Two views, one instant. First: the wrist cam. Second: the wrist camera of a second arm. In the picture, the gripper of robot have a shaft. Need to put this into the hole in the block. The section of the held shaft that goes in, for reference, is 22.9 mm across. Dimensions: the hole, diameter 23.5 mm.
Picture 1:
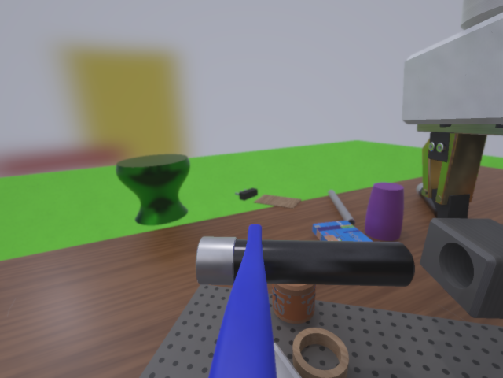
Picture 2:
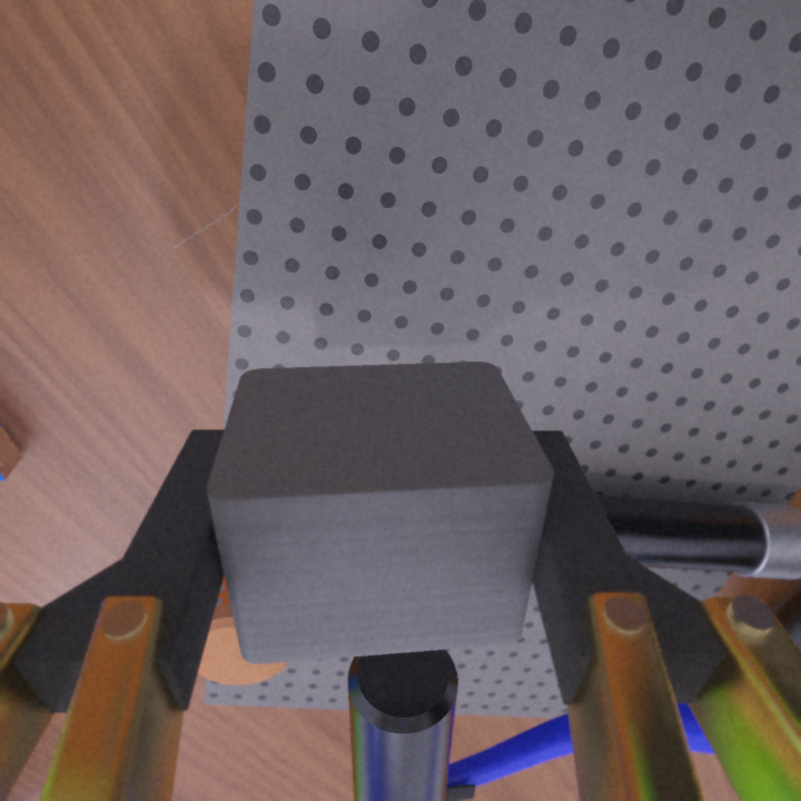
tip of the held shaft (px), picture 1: (404, 263)
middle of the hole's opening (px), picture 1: (455, 265)
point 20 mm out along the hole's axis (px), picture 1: (416, 264)
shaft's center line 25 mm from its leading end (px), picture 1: (356, 262)
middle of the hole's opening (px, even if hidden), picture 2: (406, 582)
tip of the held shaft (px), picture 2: (403, 671)
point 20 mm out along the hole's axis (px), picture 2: (404, 652)
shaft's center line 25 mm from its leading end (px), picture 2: (401, 738)
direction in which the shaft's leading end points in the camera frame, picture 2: [0.02, -0.86, -0.51]
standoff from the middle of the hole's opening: 26 mm
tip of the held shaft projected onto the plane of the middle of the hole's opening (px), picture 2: (405, 582)
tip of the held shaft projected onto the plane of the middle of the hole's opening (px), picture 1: (454, 264)
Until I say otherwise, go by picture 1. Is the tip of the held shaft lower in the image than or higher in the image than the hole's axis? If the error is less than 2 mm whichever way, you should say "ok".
ok
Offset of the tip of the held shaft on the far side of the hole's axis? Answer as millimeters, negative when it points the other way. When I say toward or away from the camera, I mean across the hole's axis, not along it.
0
